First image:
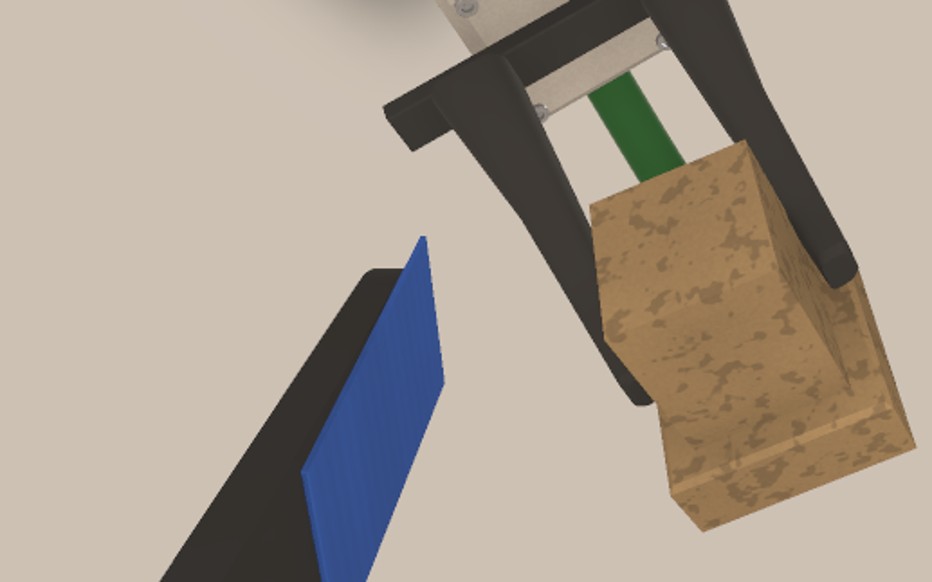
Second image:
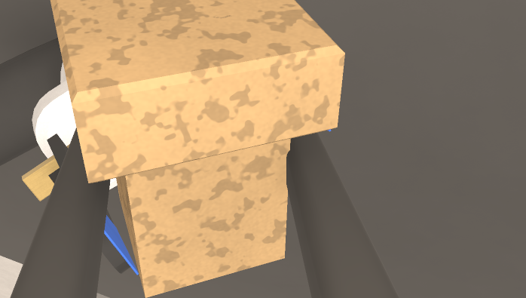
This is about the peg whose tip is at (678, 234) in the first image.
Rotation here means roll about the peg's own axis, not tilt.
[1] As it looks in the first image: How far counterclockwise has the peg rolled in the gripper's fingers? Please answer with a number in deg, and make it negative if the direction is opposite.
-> -13.6

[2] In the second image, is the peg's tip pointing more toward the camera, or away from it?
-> Away
